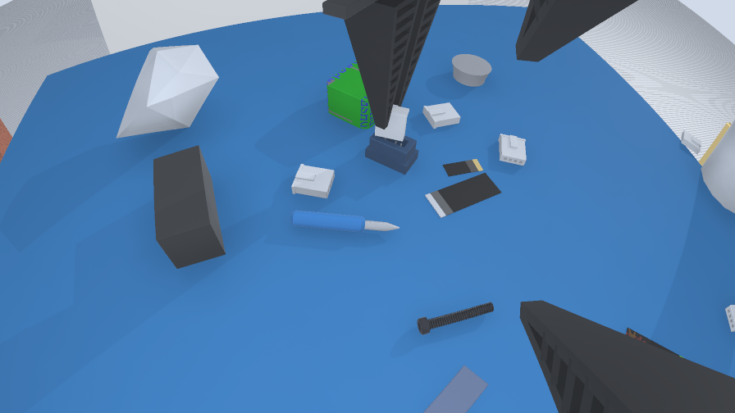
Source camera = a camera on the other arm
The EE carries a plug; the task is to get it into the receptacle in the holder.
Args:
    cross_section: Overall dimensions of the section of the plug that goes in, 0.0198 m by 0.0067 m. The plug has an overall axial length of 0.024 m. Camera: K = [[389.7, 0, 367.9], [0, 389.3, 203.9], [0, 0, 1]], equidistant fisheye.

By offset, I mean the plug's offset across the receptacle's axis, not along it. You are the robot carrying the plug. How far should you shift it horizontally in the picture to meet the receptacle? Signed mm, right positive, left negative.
+2.8 mm

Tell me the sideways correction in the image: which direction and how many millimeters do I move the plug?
Right, 2.8 mm

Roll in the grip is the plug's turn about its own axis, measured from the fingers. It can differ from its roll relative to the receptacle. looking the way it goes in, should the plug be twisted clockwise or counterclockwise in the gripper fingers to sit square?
clockwise

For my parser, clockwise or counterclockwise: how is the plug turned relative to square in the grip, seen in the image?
counterclockwise

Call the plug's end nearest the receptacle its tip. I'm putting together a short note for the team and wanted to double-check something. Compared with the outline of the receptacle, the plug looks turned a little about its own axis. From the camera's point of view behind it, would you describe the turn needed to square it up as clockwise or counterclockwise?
Clockwise

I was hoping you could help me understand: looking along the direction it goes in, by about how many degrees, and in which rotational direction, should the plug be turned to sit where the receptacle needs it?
15.0° clockwise

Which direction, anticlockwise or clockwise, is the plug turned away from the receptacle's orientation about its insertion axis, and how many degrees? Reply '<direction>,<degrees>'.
anticlockwise,15.0
